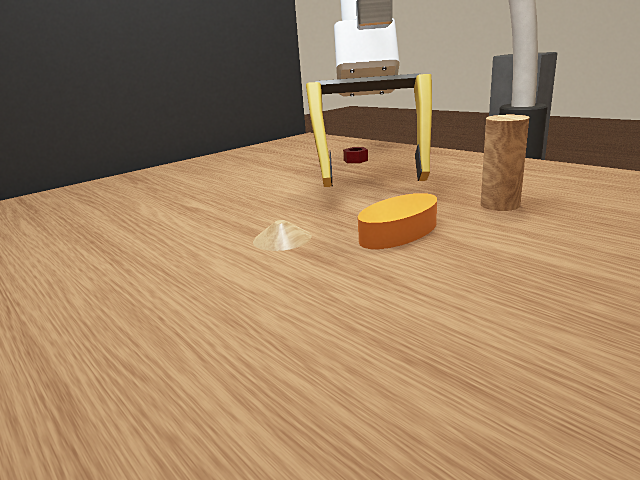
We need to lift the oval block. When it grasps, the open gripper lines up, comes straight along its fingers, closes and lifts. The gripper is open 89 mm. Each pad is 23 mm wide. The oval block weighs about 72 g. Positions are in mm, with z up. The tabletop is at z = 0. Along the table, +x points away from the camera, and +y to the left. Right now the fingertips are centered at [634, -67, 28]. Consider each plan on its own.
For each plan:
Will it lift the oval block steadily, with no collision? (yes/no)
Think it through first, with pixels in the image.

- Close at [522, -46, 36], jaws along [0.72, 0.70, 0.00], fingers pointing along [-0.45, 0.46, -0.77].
Open fingertips: [325, 199] and [411, 219]
Their height above the table: 36 mm
Way in: clear.
Between the pads: nothing. They close 7 mm short of it.
Answer: no

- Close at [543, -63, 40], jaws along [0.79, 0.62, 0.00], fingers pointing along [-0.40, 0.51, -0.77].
Open fingertips: [347, 185] and [423, 205]
Their height above the table: 40 mm
Way in: clear.
Between the pads: nothing. They close 12 mm short of it.
Answer: no
